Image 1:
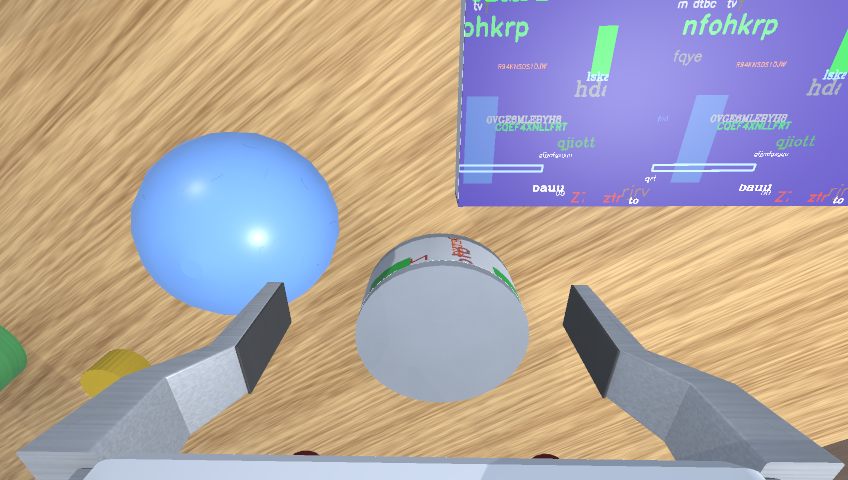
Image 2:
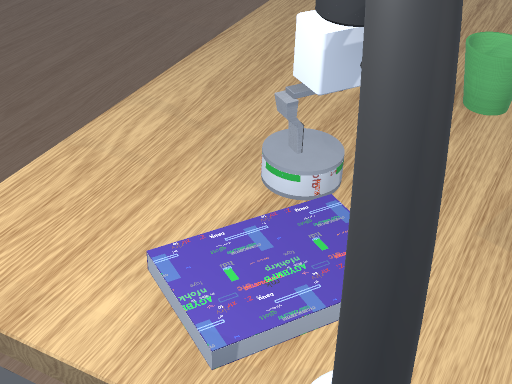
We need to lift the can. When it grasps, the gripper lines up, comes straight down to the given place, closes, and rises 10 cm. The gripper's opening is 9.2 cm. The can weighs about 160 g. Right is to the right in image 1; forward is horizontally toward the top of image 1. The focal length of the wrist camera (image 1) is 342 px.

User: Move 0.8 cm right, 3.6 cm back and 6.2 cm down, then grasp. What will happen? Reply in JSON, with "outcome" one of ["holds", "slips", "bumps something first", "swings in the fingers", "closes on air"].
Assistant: {"outcome": "holds"}

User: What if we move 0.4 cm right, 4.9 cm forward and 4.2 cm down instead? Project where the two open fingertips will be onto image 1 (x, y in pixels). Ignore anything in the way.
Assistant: (319, 132) and (560, 133)

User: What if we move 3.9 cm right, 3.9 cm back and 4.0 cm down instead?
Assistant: (413, 321) and (604, 323)

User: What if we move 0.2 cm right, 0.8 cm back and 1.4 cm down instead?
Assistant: (310, 299) and (554, 302)

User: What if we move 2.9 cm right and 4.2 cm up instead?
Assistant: (347, 418) and (772, 423)

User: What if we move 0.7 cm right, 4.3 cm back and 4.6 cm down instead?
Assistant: (349, 318) and (530, 320)

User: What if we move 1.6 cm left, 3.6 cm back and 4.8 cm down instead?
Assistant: (304, 305) and (486, 307)
